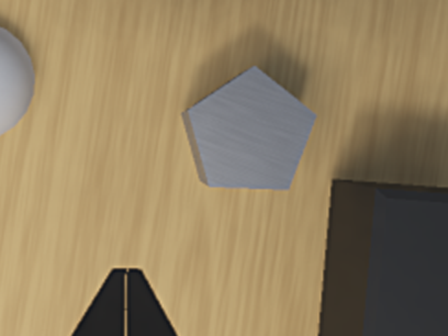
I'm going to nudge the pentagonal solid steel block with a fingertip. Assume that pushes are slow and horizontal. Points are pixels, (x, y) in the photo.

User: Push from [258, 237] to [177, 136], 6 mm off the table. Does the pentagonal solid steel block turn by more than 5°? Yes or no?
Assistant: Yes

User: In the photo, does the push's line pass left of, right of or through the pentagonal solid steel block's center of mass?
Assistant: Left of it

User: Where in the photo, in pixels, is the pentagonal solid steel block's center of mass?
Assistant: [243, 133]
